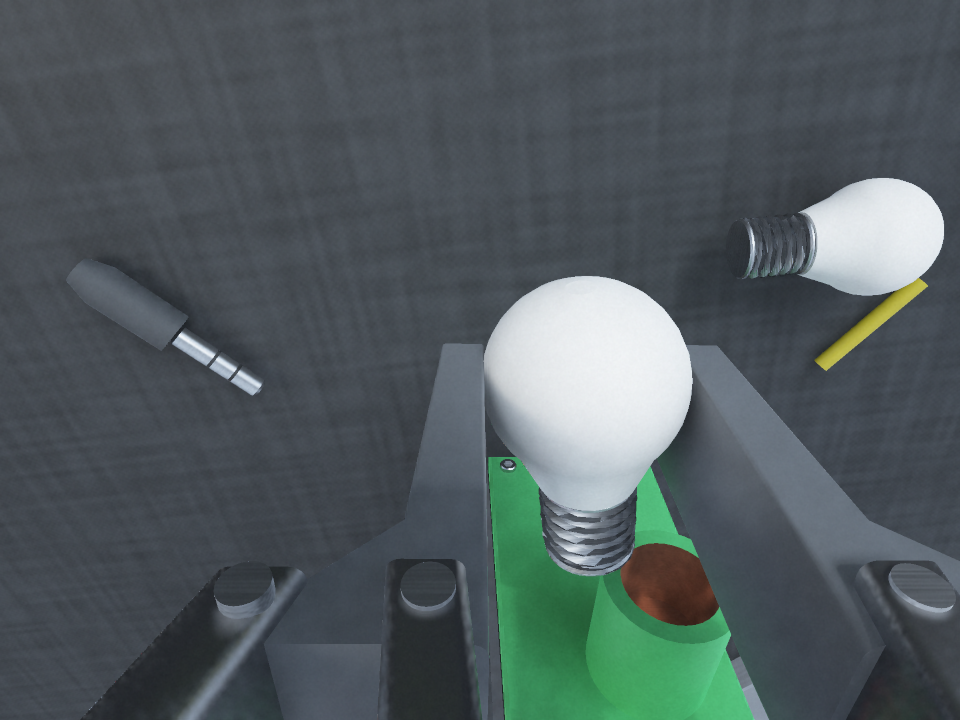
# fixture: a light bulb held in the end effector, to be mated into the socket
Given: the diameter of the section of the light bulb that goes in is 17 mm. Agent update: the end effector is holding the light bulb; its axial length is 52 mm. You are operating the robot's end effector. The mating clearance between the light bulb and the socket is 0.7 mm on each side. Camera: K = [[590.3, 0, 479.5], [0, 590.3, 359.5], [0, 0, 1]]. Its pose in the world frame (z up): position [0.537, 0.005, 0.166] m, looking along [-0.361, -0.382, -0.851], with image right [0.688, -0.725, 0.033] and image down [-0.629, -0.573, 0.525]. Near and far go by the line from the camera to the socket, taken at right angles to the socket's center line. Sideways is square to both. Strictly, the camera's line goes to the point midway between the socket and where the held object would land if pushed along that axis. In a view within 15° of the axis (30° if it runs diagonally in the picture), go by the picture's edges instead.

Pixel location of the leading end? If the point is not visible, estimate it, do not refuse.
(588, 540)

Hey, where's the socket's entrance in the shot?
(670, 581)

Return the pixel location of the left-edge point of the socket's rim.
(621, 565)

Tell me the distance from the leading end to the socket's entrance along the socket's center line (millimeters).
8 mm

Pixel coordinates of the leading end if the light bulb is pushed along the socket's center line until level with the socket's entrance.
(583, 569)

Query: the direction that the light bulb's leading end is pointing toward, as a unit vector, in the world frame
[-0.64, -0.77, -0.01]

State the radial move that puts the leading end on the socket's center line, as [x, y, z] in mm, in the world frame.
[10.6, -11.9, 3.0]

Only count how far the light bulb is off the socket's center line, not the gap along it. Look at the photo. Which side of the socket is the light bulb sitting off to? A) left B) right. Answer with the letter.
A

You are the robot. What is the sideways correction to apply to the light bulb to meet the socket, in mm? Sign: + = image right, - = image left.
+16 mm

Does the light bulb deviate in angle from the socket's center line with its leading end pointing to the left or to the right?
right

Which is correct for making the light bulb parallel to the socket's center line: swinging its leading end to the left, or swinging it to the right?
left

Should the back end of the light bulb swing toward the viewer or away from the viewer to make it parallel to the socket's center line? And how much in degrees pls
away, 4°
